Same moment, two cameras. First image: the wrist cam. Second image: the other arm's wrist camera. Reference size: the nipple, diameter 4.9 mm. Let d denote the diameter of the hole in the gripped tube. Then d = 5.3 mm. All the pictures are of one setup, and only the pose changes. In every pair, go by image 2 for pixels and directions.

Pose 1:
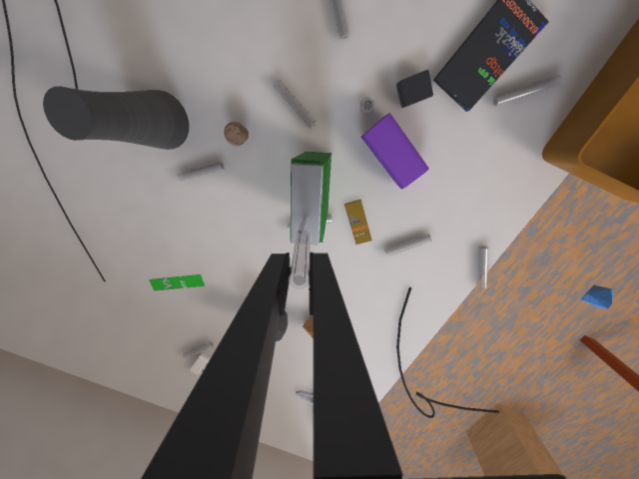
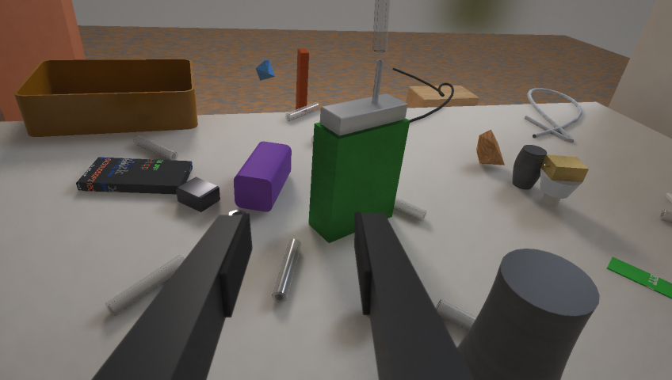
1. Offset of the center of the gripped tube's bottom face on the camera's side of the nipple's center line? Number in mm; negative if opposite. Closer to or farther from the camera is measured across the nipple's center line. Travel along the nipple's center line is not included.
-3
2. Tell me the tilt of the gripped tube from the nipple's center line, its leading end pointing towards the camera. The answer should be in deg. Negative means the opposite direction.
4
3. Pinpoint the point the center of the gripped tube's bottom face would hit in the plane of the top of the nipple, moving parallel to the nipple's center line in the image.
[378, 59]

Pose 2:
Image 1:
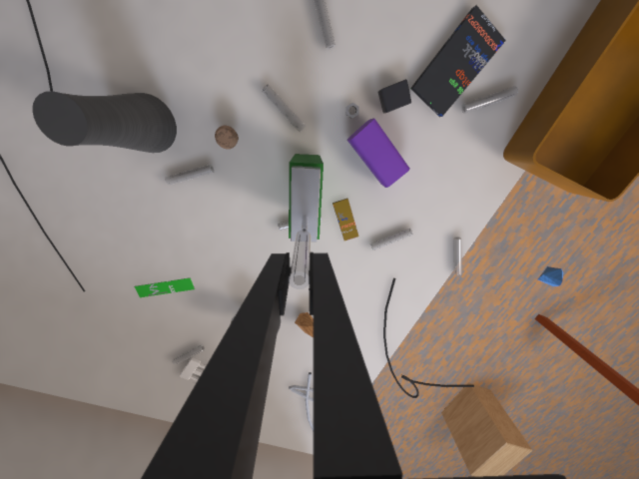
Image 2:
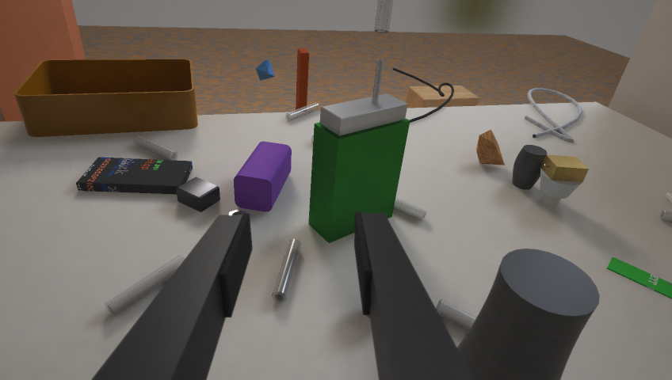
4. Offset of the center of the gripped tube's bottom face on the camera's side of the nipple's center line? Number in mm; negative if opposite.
2
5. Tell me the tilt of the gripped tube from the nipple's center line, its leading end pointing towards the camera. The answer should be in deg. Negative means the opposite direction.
0
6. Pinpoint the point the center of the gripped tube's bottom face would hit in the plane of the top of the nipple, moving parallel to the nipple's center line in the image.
[377, 61]

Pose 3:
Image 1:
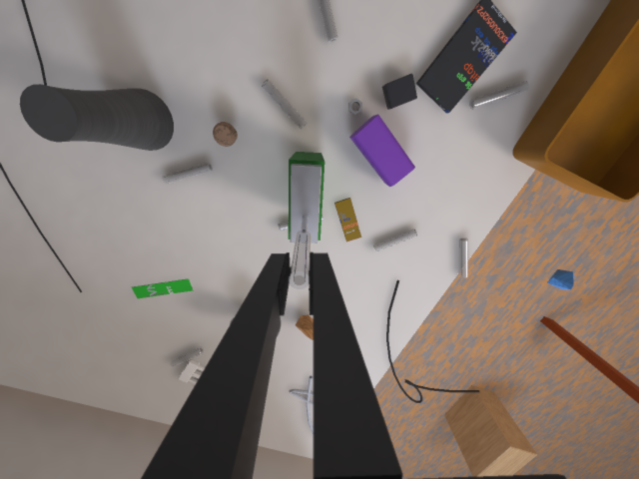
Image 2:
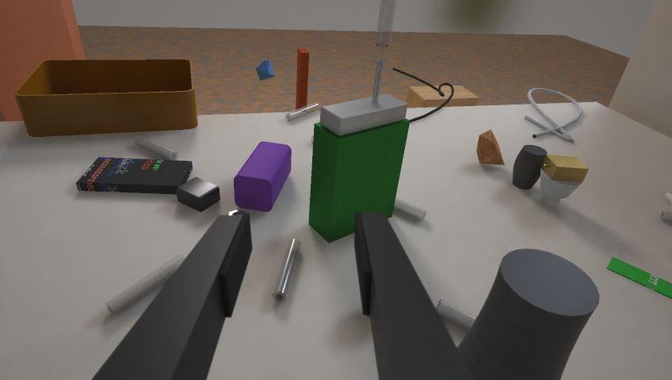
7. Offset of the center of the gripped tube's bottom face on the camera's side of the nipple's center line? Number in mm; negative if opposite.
0
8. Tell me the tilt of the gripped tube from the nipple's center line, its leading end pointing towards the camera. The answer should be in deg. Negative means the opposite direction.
0
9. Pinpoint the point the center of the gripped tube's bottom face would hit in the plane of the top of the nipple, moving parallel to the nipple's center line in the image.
[380, 60]
